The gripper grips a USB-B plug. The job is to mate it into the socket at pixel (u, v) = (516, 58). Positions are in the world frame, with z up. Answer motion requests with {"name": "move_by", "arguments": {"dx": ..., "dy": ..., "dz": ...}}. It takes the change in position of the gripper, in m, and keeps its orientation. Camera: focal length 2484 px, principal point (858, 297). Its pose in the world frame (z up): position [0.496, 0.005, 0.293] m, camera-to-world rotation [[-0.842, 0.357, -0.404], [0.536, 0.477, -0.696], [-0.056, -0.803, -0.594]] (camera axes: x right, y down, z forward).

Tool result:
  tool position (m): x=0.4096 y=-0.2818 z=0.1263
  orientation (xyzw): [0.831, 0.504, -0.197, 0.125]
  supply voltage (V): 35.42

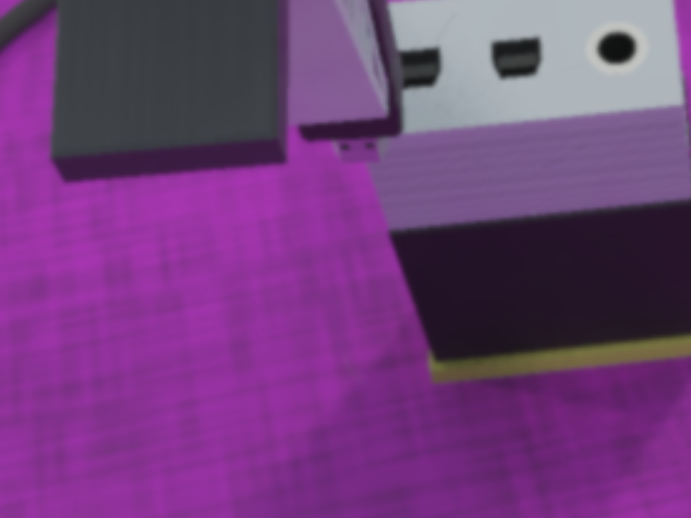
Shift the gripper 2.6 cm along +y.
{"name": "move_by", "arguments": {"dx": 0.0000, "dy": 0.0260, "dz": 0.0000}}
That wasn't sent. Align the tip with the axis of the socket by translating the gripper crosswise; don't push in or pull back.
{"name": "move_by", "arguments": {"dx": -0.0314, "dy": -0.0174, "dz": 0.0151}}
